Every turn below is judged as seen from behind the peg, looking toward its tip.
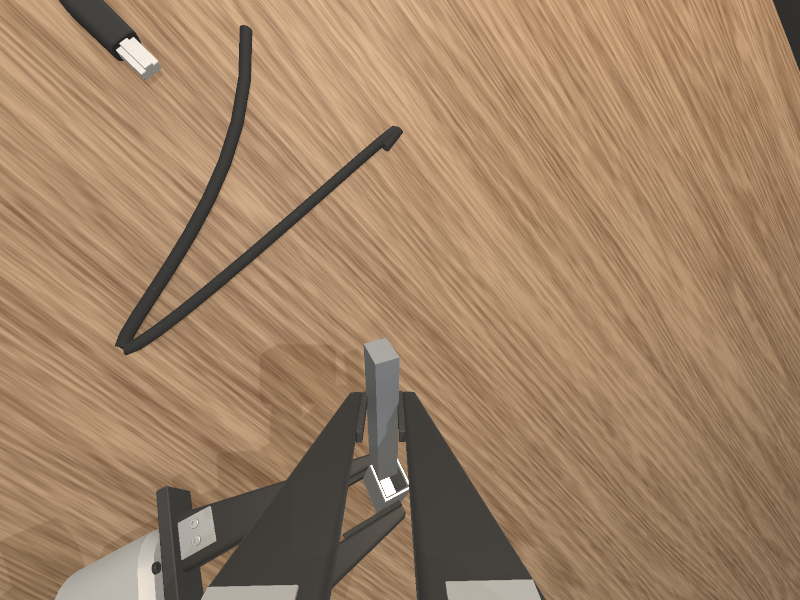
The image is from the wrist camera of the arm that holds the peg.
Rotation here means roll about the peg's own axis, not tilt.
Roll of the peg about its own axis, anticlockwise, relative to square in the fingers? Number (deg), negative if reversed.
22.9
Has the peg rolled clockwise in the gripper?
no
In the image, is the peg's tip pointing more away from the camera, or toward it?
away
